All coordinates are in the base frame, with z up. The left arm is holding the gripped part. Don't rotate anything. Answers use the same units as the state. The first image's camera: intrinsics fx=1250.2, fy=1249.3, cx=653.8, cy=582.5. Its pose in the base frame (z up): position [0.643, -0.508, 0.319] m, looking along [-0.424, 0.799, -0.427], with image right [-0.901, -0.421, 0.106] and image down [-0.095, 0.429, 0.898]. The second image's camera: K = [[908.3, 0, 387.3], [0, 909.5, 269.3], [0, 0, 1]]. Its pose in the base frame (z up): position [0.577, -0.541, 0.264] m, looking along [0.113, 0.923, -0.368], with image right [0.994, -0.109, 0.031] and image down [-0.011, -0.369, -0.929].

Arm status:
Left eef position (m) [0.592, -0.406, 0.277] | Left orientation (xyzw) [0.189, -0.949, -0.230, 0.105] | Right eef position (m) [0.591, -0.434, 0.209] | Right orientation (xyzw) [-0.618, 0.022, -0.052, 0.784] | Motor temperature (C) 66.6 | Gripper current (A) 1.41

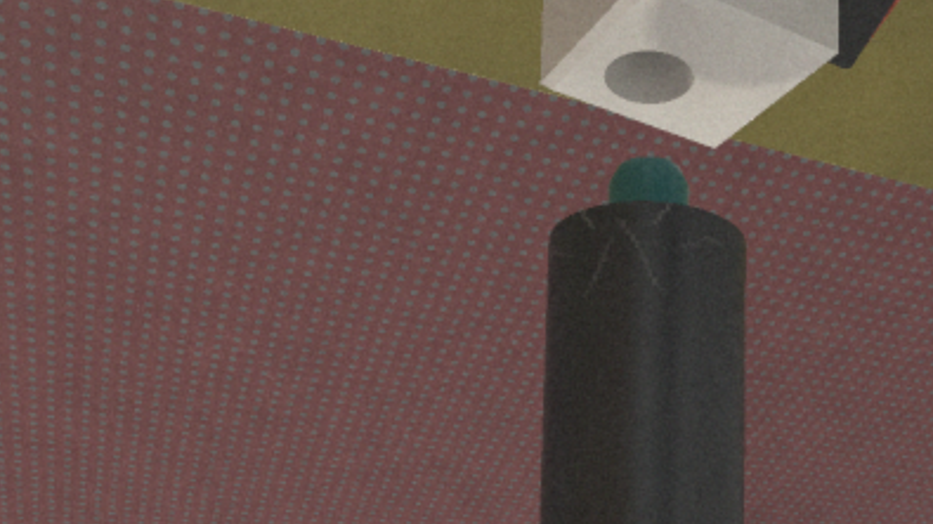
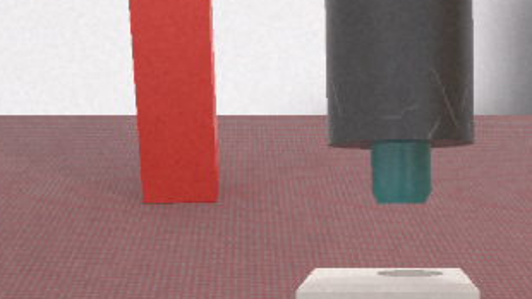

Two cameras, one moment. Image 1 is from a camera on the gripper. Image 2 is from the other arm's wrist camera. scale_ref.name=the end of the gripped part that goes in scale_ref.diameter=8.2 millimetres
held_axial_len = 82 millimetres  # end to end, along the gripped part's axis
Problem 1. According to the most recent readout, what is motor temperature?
66.6 C
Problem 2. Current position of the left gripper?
[0.592, -0.406, 0.277]
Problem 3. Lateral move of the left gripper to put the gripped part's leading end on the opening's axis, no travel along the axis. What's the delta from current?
[0.001, -0.002, 0.000]
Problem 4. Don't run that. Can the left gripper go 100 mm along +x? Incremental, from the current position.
[0.100, 0.000, 0.000]
